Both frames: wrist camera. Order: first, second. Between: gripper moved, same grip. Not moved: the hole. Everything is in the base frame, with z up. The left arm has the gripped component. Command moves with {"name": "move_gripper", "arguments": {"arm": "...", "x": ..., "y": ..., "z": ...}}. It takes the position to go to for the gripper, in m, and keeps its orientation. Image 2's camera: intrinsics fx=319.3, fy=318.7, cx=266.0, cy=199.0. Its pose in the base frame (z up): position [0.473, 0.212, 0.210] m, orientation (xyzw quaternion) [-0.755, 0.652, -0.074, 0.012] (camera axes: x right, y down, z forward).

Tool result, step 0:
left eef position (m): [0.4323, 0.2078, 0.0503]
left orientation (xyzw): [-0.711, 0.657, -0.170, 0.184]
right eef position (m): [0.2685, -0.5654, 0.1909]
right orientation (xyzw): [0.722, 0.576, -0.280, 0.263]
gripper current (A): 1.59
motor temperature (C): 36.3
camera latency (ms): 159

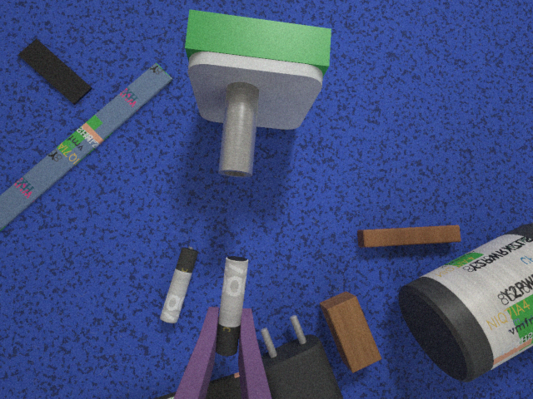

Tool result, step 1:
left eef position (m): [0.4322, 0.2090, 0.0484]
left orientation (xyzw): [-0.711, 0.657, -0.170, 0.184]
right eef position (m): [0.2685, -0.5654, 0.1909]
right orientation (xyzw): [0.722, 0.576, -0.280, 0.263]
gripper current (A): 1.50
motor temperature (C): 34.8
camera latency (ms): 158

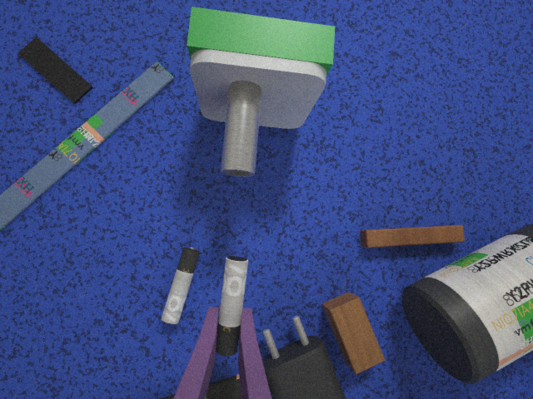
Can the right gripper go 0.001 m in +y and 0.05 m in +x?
{"name": "move_gripper", "arguments": {"arm": "right", "x": 0.3185, "y": -0.5644, "z": 0.1909}}
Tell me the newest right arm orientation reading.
[0.722, 0.576, -0.280, 0.263]
